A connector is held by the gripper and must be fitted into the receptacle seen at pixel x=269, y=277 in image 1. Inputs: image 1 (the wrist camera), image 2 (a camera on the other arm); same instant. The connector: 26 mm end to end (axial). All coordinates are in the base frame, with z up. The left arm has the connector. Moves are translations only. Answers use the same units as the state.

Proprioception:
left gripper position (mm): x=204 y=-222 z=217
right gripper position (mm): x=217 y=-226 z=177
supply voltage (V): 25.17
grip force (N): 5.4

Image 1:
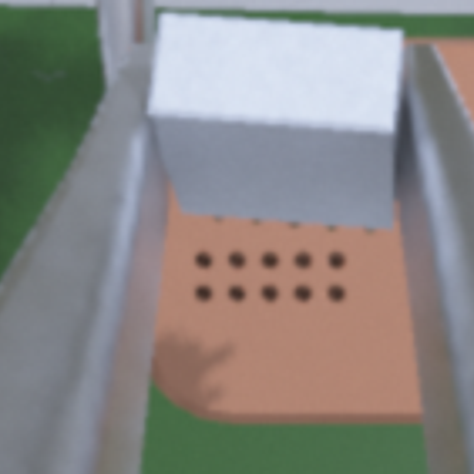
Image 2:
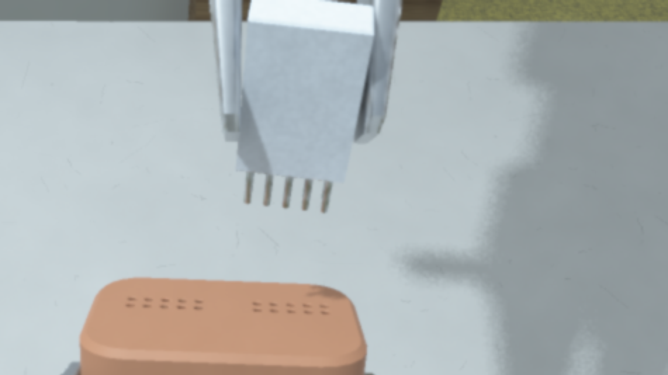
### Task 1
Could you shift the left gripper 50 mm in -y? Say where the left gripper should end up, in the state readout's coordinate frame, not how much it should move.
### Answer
x=204 y=-272 z=217

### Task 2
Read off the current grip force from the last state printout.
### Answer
5.4 N
